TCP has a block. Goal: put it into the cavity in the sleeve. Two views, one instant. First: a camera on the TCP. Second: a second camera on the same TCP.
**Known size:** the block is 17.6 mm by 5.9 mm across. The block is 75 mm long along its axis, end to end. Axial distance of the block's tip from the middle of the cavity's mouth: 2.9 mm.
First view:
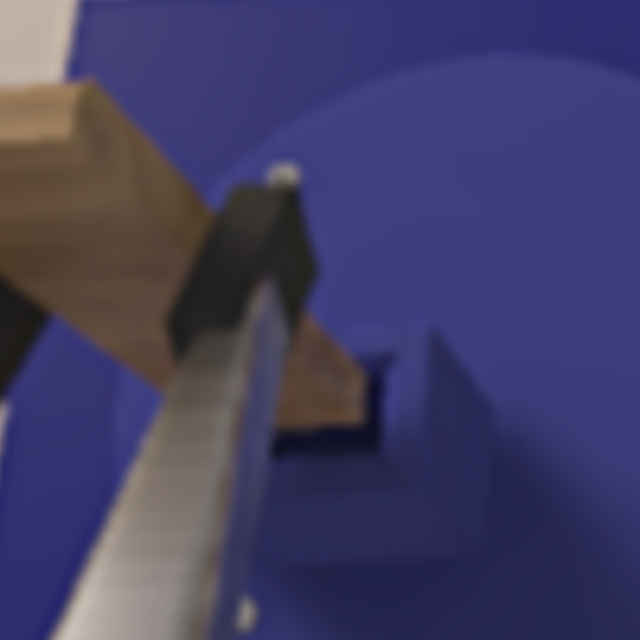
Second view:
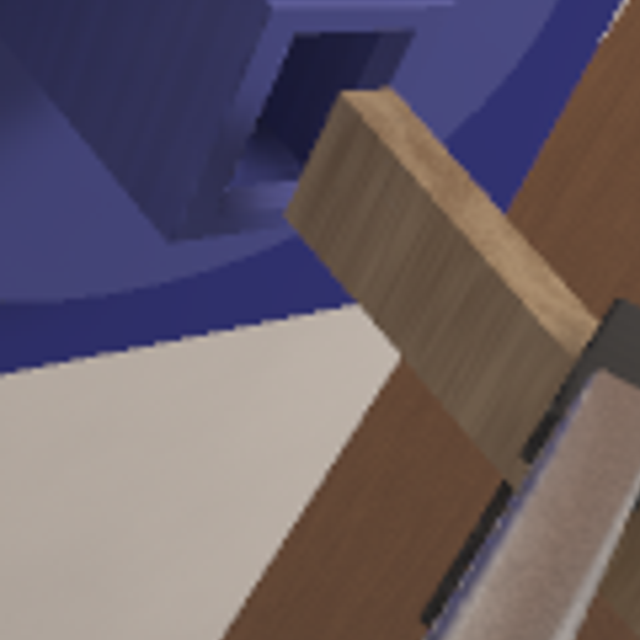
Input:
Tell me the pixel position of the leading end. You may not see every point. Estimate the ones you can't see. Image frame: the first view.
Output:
[289, 402]
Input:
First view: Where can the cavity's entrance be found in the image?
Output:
[289, 413]
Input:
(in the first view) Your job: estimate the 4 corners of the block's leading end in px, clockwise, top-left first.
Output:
[224, 387], [359, 381], [356, 417], [220, 423]
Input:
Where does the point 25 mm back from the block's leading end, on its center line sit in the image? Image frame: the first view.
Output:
[211, 332]
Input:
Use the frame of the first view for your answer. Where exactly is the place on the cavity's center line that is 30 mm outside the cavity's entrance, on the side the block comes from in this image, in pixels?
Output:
[194, 330]
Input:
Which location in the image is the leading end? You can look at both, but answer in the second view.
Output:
[332, 147]
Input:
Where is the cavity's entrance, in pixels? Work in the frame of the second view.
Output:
[315, 123]
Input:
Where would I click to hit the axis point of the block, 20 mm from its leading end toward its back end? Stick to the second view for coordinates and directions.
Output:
[446, 279]
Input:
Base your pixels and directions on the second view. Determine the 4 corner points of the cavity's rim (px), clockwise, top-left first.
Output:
[306, 47], [393, 44], [324, 190], [238, 201]
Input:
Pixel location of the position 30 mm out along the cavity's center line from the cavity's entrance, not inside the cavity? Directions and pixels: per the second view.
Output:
[487, 322]
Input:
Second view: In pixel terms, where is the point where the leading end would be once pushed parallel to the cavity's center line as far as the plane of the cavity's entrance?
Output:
[317, 128]
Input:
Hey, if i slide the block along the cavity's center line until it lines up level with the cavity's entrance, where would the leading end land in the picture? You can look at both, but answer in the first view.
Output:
[297, 409]
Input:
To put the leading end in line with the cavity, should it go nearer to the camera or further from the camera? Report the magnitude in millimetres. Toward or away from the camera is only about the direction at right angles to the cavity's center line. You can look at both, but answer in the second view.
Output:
1.0 mm nearer
